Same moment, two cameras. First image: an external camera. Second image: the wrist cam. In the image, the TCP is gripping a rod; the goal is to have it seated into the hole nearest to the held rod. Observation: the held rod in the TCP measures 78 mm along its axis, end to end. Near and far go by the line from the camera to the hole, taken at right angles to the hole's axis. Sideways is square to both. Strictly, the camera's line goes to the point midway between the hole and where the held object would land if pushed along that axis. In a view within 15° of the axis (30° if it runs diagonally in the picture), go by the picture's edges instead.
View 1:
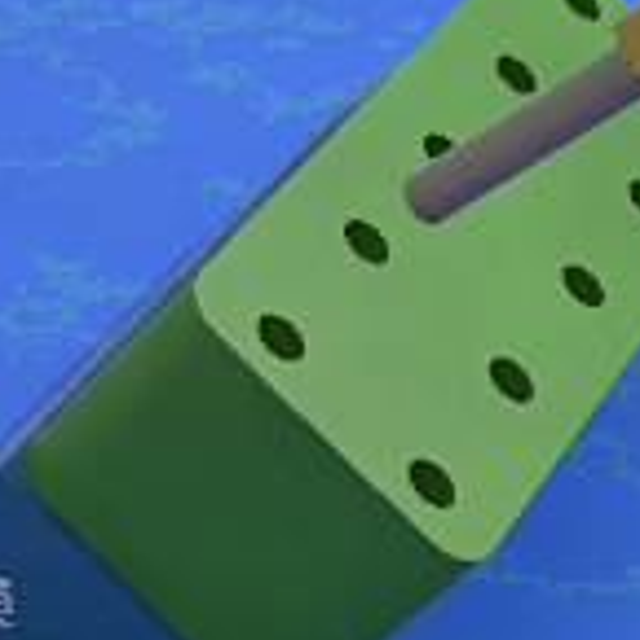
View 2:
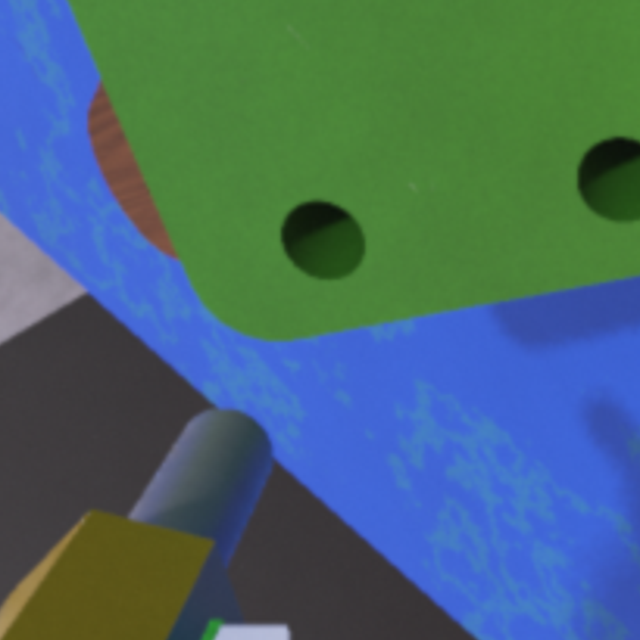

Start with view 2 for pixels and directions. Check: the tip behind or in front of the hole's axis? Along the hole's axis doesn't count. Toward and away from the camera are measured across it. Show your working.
View 2: tip at (228, 450), hole at (323, 241)
View 1: tip at (416, 204), hole at (281, 338)
Let g be the gap along the axis, d the offset away from view 2's camera, and s the offset to the right in view 2
s ≈ 1.2 mm
In view 2 it looks 23.5 mm out along the axis: 0.51 g + 0.86 d = 23.5
In view 1 it looks 32.6 mm out along the axis: 0.79 g - 0.46 d - 0.41 s = 32.6
Solving: g = 43.0 mm, d = 1.8 mm
Answer: behind
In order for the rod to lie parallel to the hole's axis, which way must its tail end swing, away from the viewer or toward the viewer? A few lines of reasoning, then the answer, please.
Tip at (228, 450)
30 mm back along its center line: (174, 548)
If it were straight, that would be at (138, 626)
The difference has a component of 75.3 px toward the viewer
At about 8.22 px/mm, that's 75.3 / 8.22 = 9.2 mm
Its tail end leans asin(9.2 / 30) = 18° that way, so its tip points away from the viewer
Answer: away
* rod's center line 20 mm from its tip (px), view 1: (511, 145)
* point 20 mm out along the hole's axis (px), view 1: (346, 275)
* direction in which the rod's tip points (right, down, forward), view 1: [-0.73, 0.52, 0.45]
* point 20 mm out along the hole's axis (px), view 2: (281, 322)
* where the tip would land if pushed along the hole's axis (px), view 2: (325, 259)
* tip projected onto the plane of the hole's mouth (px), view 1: (273, 341)
